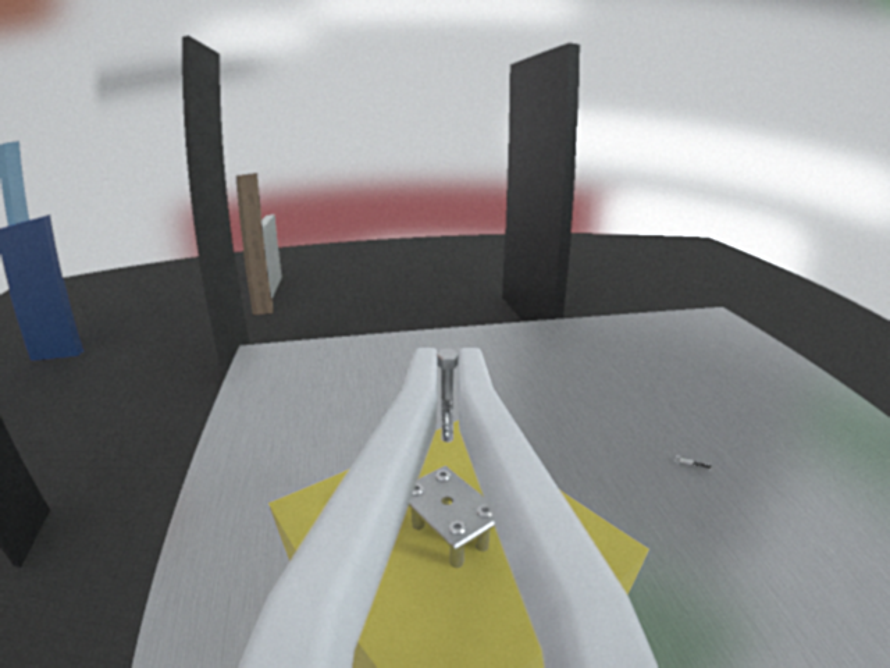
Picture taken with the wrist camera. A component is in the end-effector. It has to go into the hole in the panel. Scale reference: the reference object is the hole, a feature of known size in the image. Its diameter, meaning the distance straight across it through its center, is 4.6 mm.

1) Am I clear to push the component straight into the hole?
Yes. It's lined up and straight, so push it straight in.
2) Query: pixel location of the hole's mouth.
(447, 500)
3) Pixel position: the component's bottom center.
(447, 439)
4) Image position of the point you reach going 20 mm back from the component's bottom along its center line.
(447, 387)
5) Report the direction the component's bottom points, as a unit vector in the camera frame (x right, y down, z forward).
[-0.01, 0.90, 0.43]
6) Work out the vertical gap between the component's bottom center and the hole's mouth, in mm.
29
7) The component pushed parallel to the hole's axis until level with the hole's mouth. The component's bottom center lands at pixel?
(447, 500)
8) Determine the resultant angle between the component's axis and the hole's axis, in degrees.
0.0
